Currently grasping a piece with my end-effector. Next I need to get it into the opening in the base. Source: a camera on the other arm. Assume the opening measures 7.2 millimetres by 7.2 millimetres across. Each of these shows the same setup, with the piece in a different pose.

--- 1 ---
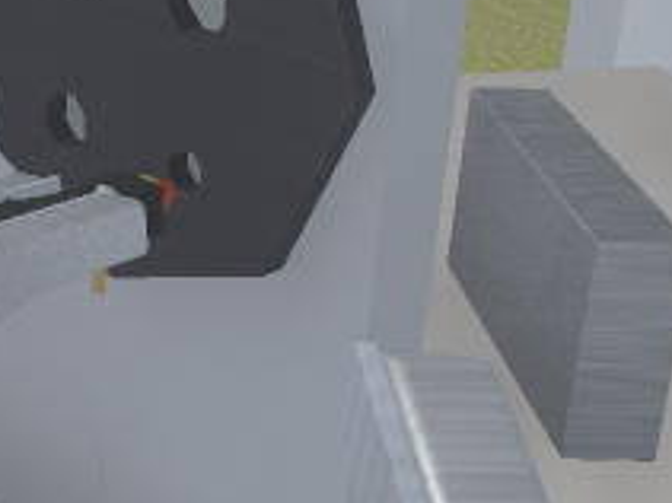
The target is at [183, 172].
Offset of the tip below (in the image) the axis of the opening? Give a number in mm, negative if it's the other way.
+2
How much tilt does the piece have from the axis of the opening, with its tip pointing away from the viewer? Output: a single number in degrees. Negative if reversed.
0
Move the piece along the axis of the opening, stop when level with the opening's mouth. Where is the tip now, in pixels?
[205, 179]

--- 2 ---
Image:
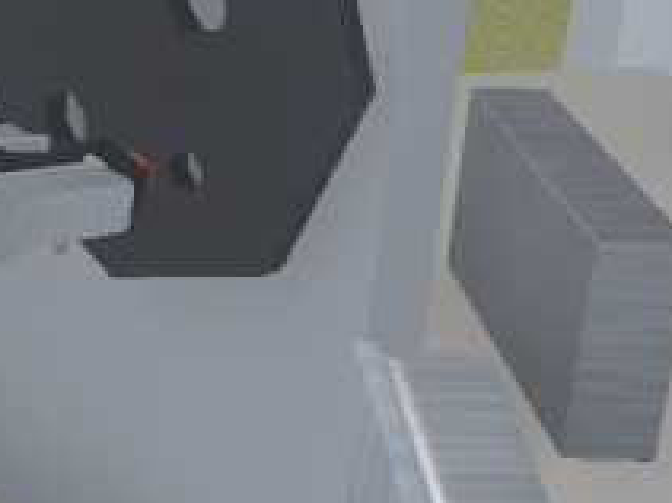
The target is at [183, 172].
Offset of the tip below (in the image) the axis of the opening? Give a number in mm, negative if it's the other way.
-2
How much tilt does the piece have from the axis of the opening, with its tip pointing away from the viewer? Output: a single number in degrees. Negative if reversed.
+4
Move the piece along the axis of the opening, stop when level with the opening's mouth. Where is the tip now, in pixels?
[182, 161]

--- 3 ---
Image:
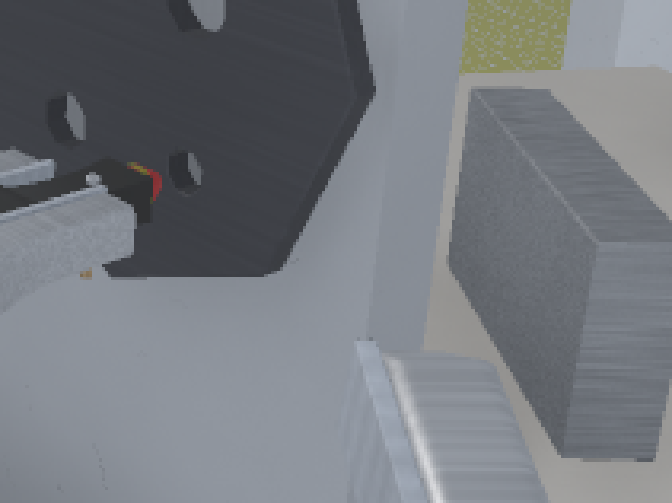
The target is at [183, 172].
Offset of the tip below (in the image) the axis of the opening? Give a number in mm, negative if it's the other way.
0
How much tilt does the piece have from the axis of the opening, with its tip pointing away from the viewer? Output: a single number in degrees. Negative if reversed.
0
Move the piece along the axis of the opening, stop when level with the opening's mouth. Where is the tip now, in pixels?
[183, 172]

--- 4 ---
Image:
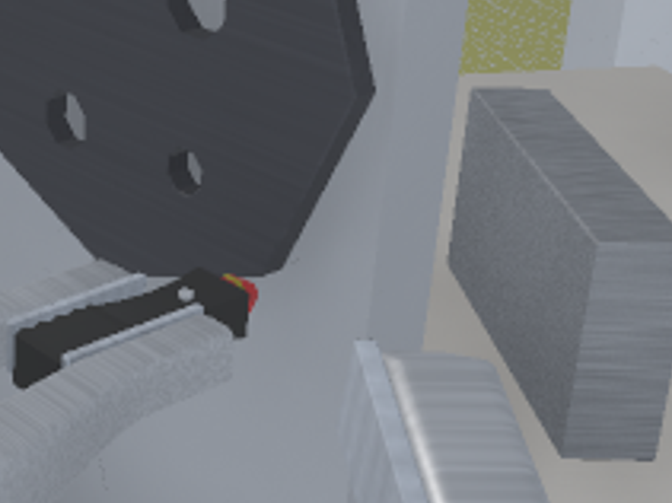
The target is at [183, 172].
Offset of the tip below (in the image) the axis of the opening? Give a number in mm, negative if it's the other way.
+21
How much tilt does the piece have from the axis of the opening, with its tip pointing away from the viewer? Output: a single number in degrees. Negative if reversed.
-1
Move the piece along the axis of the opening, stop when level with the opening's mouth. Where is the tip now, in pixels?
[275, 281]

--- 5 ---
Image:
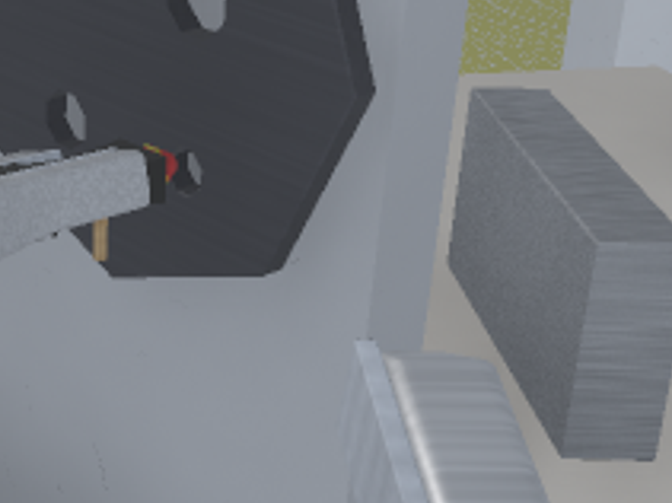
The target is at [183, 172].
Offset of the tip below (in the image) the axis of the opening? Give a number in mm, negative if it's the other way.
-2
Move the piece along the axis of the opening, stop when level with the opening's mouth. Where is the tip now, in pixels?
[194, 155]

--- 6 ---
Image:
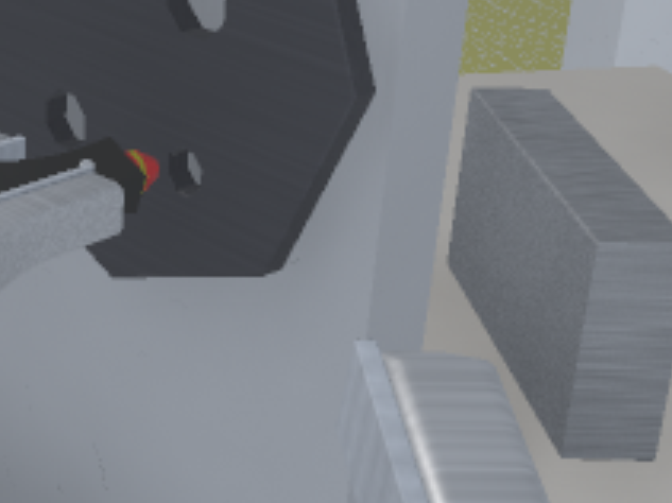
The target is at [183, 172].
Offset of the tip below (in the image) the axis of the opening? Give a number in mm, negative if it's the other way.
-2
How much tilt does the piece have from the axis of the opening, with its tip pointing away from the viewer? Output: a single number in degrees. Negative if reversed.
-7
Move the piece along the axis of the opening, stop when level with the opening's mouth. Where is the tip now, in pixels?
[176, 160]

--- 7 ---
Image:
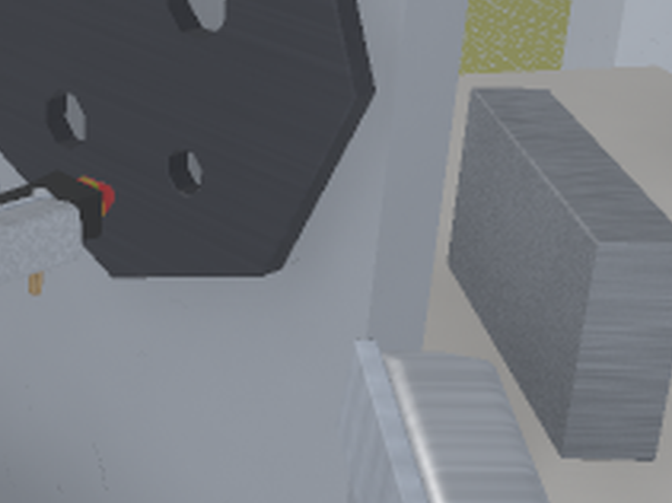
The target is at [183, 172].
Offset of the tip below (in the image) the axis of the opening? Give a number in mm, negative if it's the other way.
0
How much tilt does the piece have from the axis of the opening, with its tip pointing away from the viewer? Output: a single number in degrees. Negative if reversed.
0
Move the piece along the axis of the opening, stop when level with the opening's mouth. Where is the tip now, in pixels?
[183, 170]

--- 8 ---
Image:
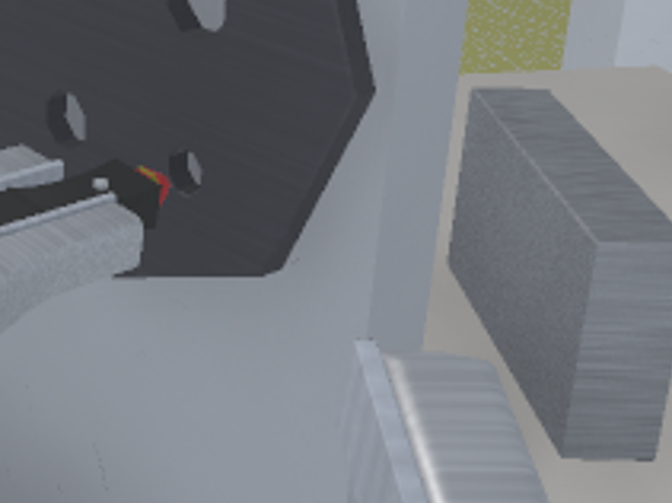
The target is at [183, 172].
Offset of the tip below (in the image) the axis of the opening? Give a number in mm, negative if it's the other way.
+1
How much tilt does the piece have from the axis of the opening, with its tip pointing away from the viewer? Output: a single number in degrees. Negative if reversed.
0
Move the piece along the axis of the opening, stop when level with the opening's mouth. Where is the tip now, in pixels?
[190, 175]
